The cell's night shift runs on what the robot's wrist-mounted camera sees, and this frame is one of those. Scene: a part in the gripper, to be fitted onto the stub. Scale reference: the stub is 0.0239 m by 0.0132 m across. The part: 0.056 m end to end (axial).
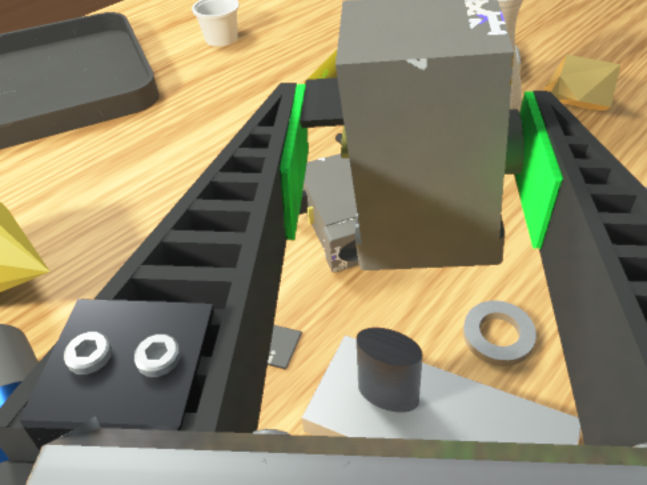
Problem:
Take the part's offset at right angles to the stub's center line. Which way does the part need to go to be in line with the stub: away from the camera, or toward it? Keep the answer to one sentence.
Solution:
It needs to go away from the camera.

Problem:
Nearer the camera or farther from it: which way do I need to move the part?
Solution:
Farther from it.

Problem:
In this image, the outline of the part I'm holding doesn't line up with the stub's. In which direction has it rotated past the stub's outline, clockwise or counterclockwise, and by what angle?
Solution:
Counterclockwise, 21°.

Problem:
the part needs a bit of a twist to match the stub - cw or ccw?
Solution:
cw

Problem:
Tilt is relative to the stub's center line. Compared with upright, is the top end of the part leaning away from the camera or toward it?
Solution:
toward

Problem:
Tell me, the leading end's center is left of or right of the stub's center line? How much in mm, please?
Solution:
right, 9.6 mm

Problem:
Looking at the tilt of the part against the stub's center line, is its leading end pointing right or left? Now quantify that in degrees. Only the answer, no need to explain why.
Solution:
right, 4°

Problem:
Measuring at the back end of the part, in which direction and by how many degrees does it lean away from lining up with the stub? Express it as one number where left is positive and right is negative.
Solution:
+4°

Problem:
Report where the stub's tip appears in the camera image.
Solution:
(389, 345)

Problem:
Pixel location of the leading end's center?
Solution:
(428, 232)

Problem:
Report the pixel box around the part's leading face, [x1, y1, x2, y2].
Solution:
[359, 197, 503, 271]

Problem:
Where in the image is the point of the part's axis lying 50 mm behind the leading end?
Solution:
(421, 51)

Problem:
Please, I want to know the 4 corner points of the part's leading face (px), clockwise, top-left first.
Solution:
(361, 204), (491, 197), (503, 265), (359, 271)

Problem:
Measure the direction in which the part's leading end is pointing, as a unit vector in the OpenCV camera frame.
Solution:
[0.10, 0.74, 0.66]

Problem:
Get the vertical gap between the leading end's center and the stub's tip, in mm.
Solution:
71.5 mm

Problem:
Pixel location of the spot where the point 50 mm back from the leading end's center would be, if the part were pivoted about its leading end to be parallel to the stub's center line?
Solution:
(442, 47)

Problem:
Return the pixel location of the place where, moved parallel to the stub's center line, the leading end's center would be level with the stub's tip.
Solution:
(416, 389)

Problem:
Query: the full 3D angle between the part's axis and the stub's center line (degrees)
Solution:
5°

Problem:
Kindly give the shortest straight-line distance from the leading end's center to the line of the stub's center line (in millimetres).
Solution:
18.1 mm
